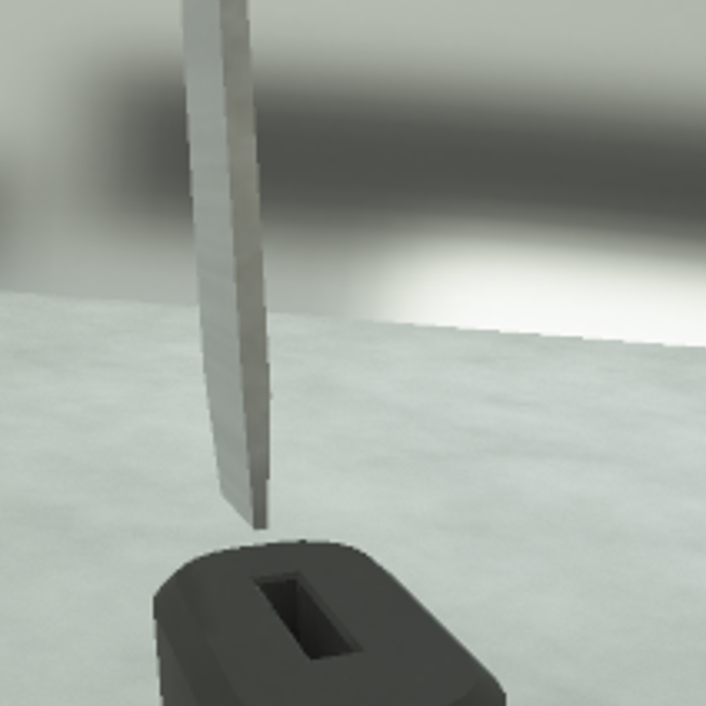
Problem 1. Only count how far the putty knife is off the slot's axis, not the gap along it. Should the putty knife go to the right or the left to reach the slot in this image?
The right
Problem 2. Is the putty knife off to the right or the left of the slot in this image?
The left
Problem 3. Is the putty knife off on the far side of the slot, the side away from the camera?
Yes
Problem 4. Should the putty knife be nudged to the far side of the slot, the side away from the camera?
No
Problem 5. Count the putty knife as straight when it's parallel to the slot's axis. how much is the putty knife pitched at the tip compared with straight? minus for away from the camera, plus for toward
+3°
